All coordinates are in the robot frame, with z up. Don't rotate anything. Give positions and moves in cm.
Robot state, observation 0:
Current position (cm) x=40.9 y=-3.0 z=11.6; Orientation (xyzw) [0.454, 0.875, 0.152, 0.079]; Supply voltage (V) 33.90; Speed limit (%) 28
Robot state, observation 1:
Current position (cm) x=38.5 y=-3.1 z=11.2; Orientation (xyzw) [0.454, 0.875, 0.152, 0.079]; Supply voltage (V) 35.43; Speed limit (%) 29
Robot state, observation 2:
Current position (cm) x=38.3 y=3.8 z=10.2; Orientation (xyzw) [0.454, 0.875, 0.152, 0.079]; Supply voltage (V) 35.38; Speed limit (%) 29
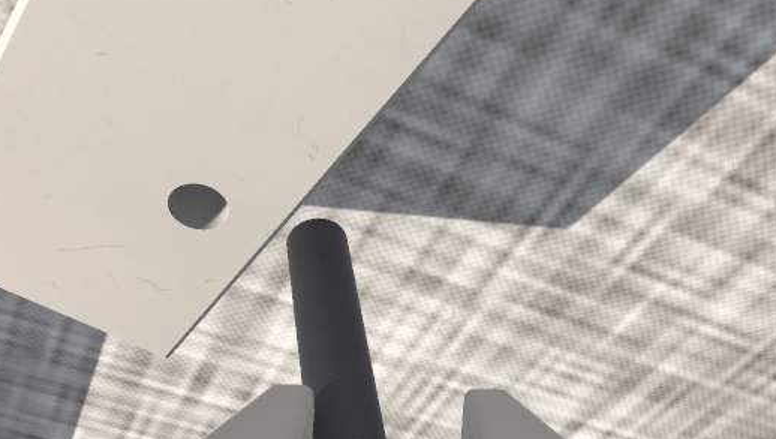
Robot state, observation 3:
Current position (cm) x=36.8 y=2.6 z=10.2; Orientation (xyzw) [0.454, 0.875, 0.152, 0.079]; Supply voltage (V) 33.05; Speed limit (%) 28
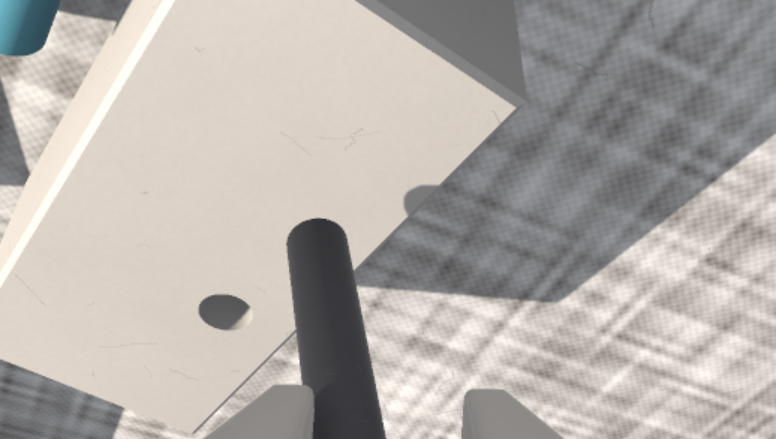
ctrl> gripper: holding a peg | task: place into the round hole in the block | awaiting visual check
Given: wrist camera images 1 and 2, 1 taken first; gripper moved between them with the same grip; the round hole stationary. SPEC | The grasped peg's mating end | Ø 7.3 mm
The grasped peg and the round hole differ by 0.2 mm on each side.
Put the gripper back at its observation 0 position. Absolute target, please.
x=40.9 y=-3.0 z=11.6
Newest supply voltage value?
33.05 V
